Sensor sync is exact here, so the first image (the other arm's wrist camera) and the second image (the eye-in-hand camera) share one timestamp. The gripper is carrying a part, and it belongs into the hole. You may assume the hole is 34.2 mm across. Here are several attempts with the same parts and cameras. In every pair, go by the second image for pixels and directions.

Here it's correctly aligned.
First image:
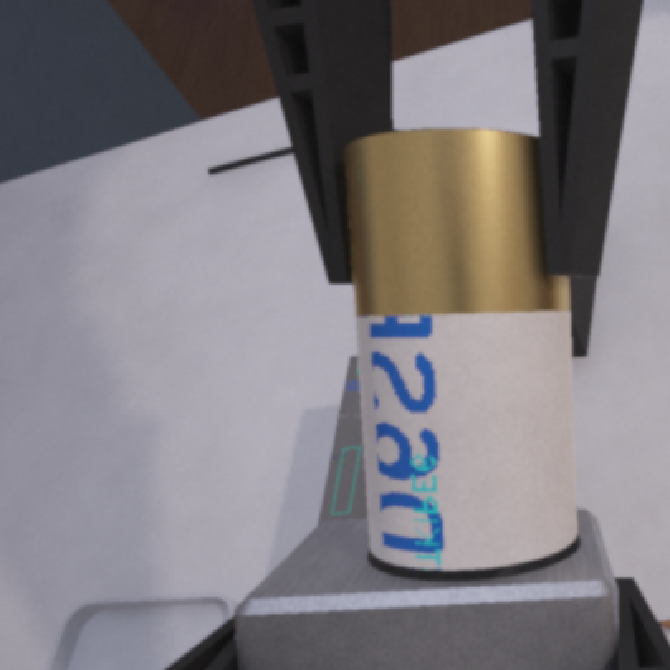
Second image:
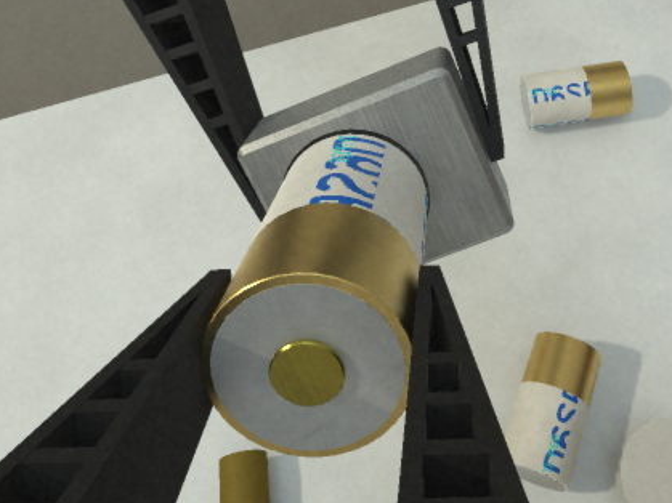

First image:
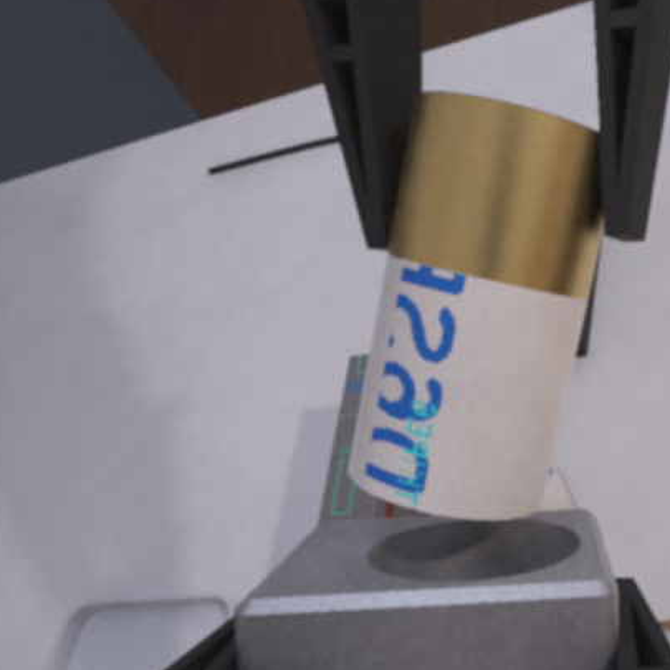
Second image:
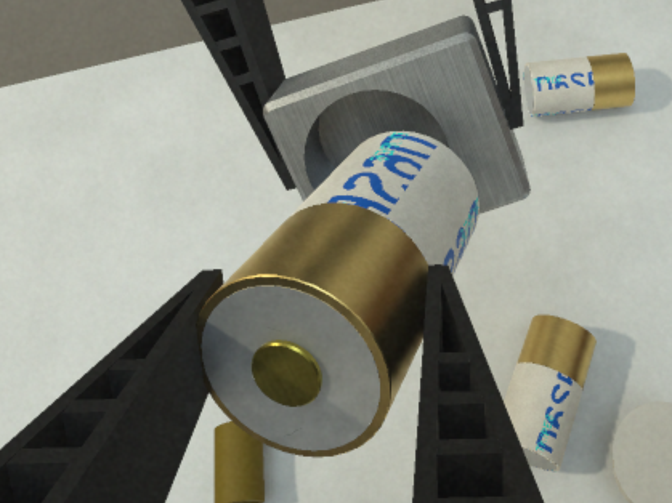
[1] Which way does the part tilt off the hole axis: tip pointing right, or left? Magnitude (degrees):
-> Right, 14°

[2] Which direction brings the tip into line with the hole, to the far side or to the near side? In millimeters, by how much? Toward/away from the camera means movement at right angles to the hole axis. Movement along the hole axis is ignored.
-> Near side, 4.6 mm

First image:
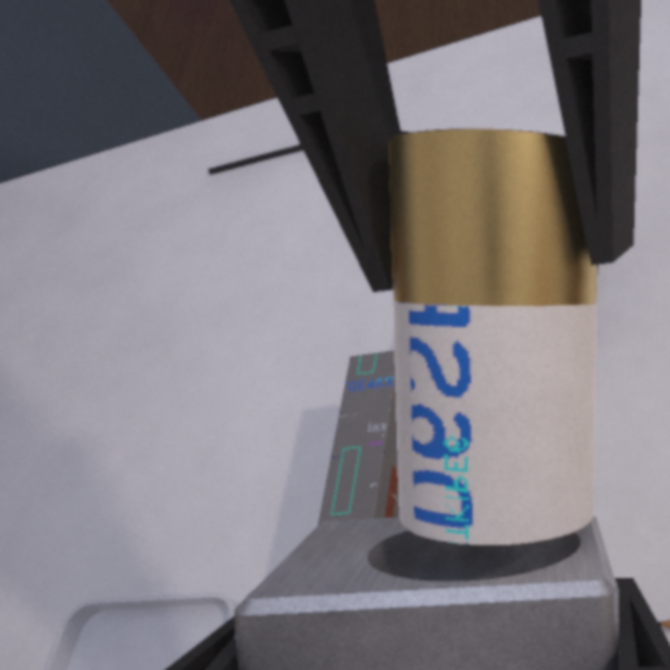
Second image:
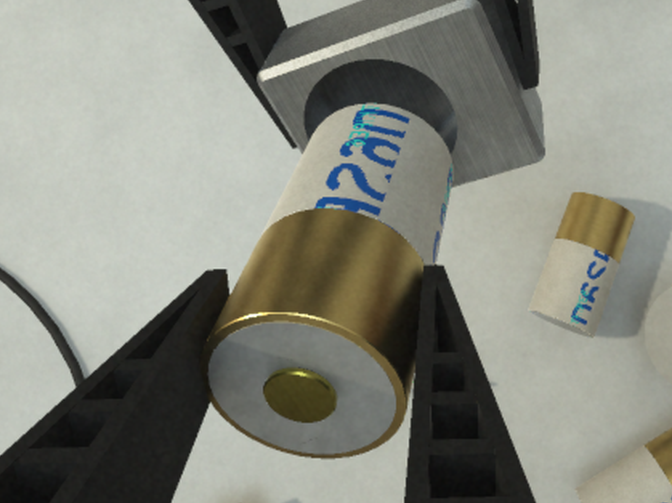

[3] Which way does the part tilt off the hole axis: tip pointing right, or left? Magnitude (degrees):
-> Right, 3°

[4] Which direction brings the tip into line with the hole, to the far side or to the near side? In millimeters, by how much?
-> Near side, 8.3 mm

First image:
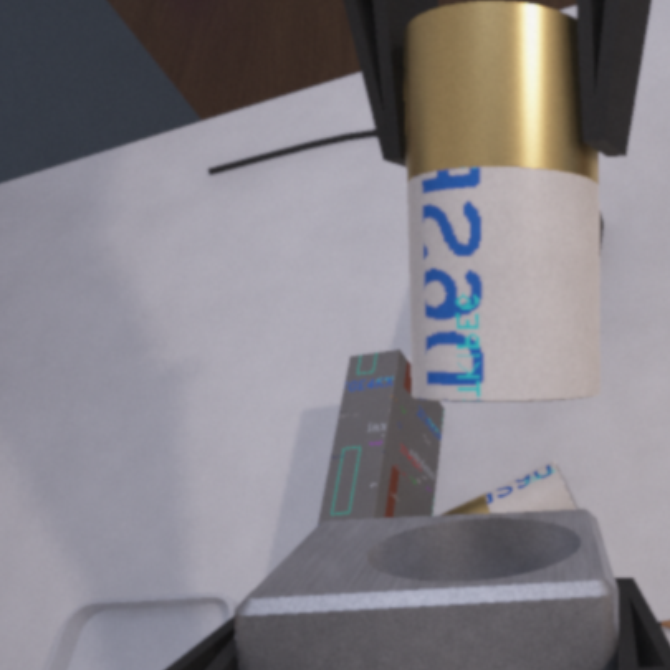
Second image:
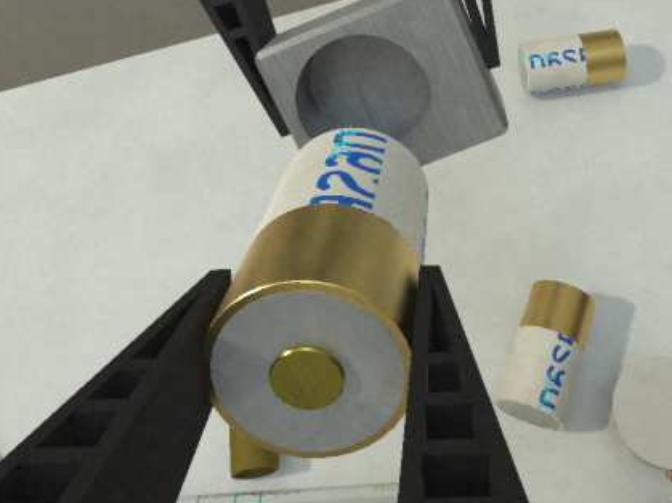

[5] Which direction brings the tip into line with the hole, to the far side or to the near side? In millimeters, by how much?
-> Near side, 14.4 mm
